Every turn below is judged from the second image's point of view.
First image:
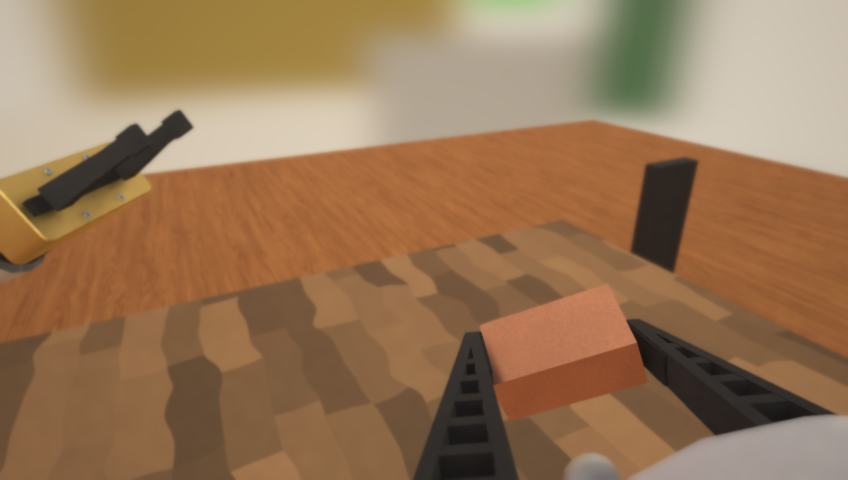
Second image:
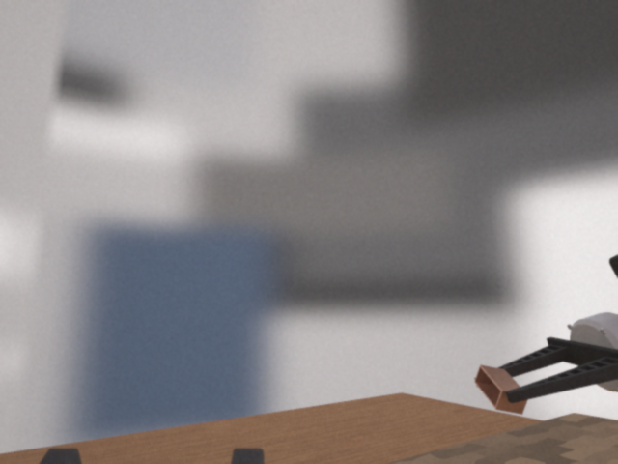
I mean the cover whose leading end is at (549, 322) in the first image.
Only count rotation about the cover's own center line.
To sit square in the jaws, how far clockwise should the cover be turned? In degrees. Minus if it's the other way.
-19.1
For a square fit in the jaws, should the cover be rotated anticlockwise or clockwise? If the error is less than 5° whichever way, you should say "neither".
Anticlockwise
